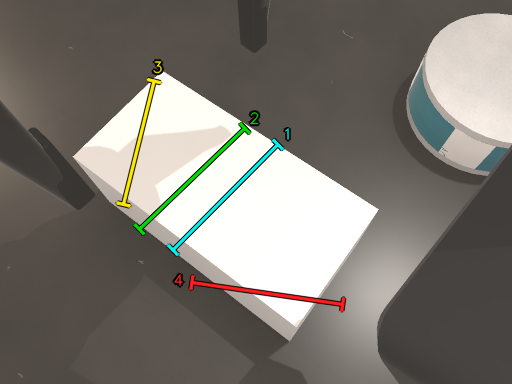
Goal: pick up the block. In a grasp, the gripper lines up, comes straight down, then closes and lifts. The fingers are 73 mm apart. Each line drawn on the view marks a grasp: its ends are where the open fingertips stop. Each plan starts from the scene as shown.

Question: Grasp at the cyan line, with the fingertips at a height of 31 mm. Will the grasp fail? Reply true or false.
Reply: false

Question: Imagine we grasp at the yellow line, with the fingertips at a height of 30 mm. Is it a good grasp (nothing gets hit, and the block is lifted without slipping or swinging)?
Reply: No.

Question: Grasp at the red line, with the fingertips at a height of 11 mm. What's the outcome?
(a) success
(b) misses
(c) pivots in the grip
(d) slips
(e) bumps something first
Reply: d
